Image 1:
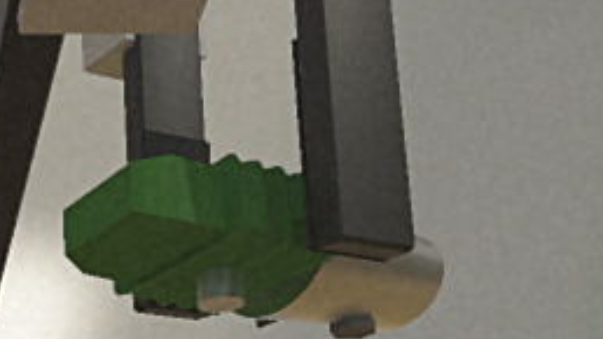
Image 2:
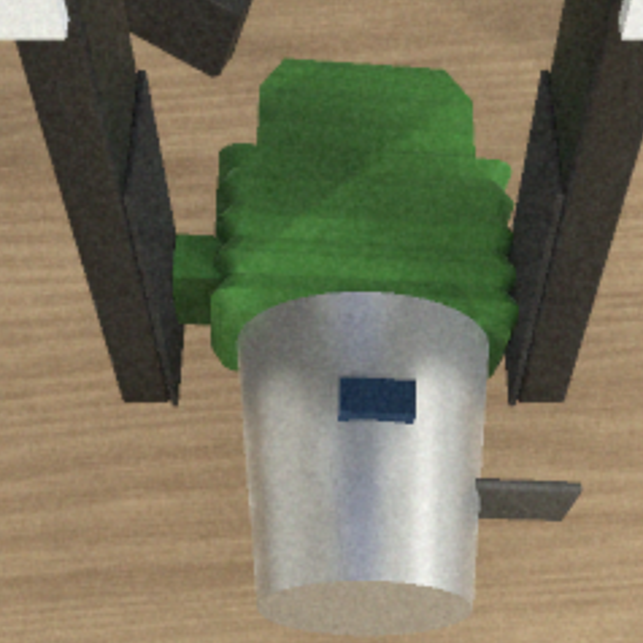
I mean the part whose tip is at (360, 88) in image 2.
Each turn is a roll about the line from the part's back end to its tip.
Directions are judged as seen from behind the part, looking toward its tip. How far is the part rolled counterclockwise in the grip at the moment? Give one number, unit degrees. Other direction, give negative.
-6
